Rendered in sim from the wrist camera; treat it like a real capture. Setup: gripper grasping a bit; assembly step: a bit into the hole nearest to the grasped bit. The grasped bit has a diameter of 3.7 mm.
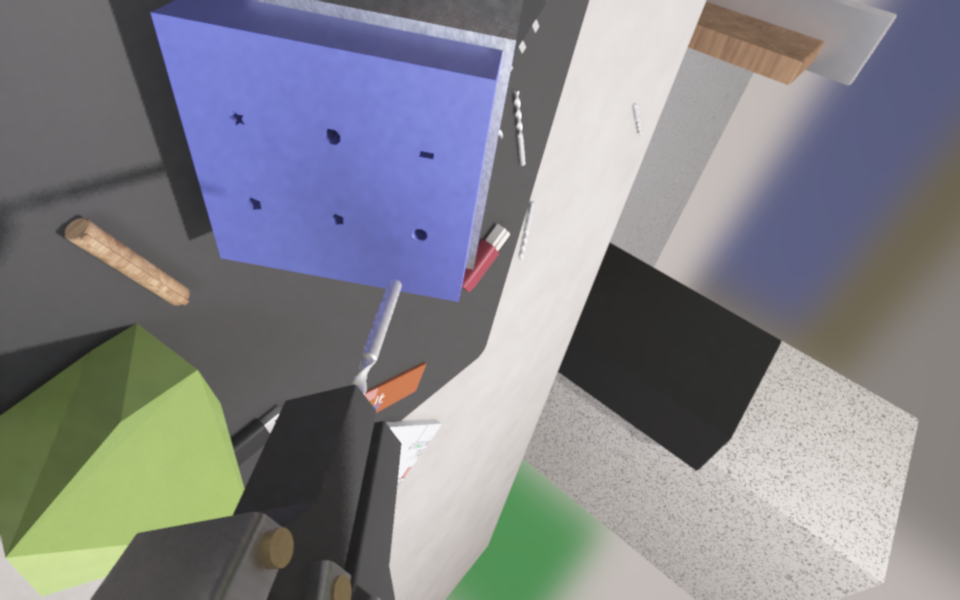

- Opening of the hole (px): [419, 235]
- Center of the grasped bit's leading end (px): [395, 283]
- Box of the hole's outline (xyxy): [413, 229, 426, 240]
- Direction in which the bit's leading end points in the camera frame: [0.10, -0.67, 0.74]
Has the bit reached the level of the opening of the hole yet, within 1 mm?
No
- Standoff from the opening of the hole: 23 mm
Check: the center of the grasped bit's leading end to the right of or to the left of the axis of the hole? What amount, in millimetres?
2 mm left
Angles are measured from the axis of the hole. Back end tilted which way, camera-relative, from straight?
Toward the camera.
